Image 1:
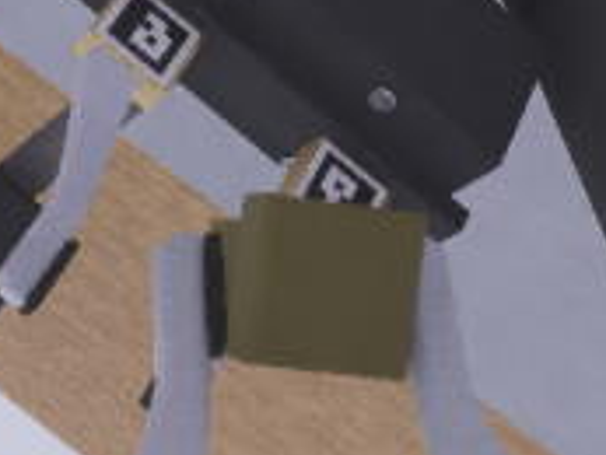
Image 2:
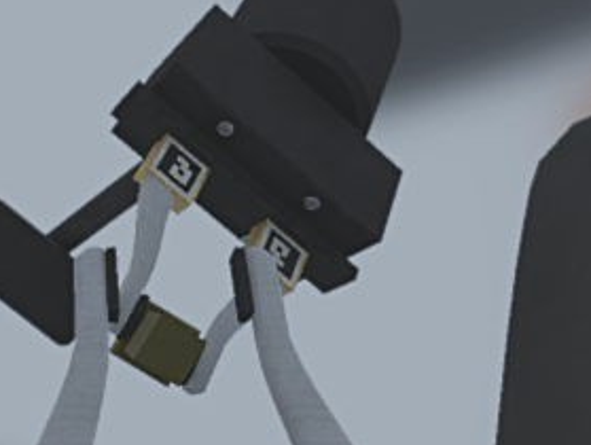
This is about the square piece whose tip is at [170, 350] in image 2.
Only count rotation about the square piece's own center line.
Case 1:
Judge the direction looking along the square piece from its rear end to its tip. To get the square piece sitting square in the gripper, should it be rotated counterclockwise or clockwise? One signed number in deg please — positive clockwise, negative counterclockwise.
-7
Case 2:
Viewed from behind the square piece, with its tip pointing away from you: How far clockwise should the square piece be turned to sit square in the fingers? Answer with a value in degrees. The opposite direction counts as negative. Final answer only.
-7
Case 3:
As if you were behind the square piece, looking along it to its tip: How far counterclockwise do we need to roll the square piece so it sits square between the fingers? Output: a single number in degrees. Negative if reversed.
7
